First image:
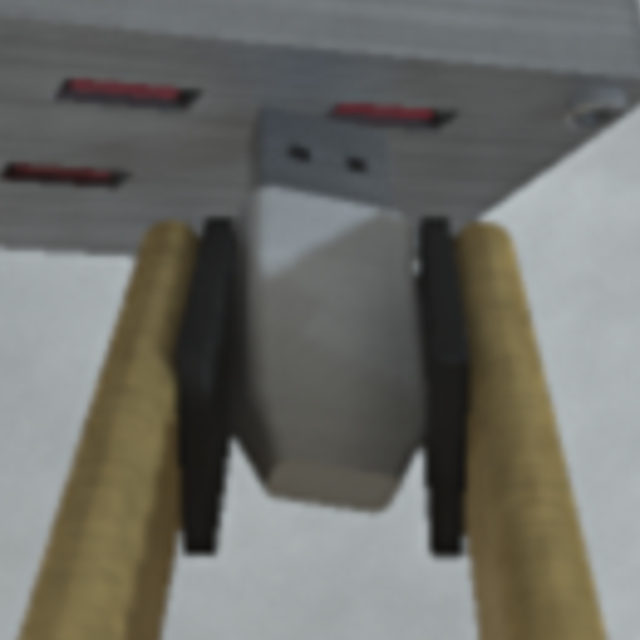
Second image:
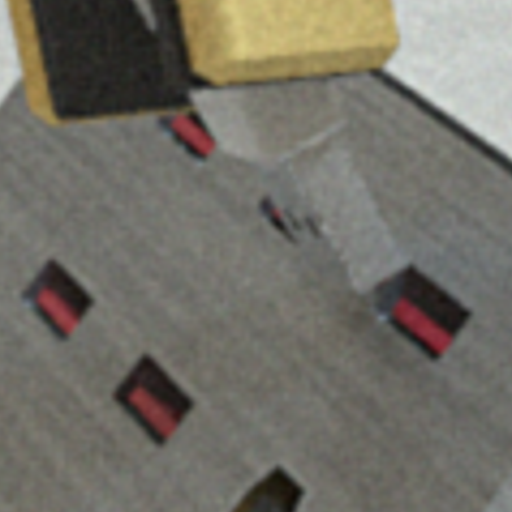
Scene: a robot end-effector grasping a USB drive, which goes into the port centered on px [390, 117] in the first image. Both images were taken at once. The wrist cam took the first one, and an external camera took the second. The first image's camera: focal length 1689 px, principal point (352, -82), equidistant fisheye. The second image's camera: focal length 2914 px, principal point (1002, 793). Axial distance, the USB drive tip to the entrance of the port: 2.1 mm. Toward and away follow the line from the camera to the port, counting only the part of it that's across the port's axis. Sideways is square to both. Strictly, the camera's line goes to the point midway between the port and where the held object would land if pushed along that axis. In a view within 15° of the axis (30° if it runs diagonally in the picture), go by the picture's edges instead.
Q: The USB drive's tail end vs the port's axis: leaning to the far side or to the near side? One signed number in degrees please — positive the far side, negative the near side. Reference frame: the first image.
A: -27

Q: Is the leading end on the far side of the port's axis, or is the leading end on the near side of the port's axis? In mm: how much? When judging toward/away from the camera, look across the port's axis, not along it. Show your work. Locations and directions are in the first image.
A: The first image: leading end at (318, 134), port at (390, 117)
The second image: leading end at (362, 272), port at (421, 311)
Let g be the gap along the axis, d the offset away from the first image's camera, and s the offset to the right in the first image
s ≈ -6.7 mm
In the first image it looks 0.8 mm out along the axis: 0.93 g + 0.37 d + 0.01 s = 0.8
In the second image it looks 0.3 mm across the axis (down is positive): 0.9 d - 0.43 s = 0.3
Solving: g = 2.1 mm, d = -2.9 mm
=> 2.9 mm to the near side

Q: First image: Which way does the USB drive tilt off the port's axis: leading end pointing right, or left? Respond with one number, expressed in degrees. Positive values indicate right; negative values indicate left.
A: 2

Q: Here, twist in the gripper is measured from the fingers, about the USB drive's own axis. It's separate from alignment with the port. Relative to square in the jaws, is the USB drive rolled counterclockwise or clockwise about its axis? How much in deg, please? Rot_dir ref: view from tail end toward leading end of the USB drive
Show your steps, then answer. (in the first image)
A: Across its leading end, its midline runs from (254, 121) to (381, 147)
Square in the fingers, that would run from (251, 136) to (384, 132)
So it's rolled about 18° clockwise
=> 18° clockwise

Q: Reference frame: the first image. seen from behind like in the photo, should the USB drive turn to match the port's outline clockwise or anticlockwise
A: clockwise

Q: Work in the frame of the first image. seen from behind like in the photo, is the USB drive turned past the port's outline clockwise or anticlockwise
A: anticlockwise
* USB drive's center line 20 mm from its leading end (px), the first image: (324, 296)
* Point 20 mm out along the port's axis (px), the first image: (414, 325)
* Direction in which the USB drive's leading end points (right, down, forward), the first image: [-0.04, -0.56, 0.83]
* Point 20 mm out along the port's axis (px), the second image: (228, 167)
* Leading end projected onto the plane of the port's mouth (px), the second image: (380, 286)
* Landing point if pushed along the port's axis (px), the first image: (316, 113)
